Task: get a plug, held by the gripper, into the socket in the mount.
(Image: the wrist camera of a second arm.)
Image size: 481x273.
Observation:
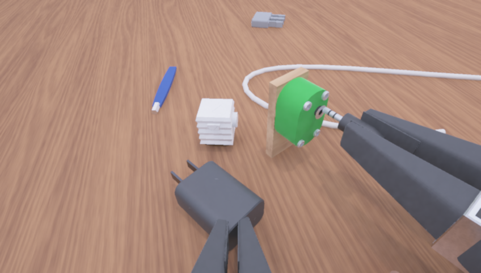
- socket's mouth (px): (320, 112)
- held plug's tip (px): (323, 109)
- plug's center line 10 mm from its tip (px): (337, 117)
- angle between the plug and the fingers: 0°
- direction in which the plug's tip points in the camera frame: [-0.62, -0.53, 0.58]
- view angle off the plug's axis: 65°
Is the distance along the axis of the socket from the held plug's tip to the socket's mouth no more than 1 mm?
yes
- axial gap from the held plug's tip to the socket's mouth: 0 mm
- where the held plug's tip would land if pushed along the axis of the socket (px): (322, 108)
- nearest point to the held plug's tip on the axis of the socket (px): (321, 112)
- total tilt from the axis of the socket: 0°
